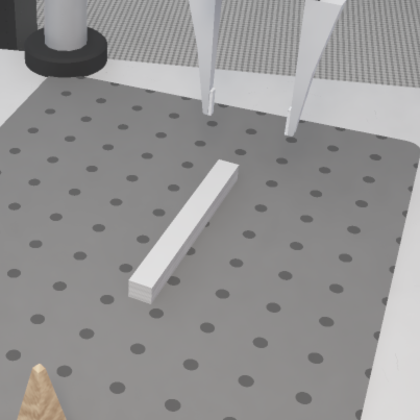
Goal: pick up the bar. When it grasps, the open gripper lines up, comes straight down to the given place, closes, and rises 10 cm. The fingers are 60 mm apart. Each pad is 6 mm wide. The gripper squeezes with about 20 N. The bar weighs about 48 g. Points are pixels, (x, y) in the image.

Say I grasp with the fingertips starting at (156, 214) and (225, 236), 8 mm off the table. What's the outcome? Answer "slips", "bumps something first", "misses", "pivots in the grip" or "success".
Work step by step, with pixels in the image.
Way in: clear.
The fingers overlap it by 8 mm from their tips.
Width at the pads: 18 mm
Once gripped, the pads press on it head-on.
Weight: about 48 g
Center of mass: (187, 225), 1 mm horizontally from the middle of where it's gripped
The pads can hold that.
Answer: success
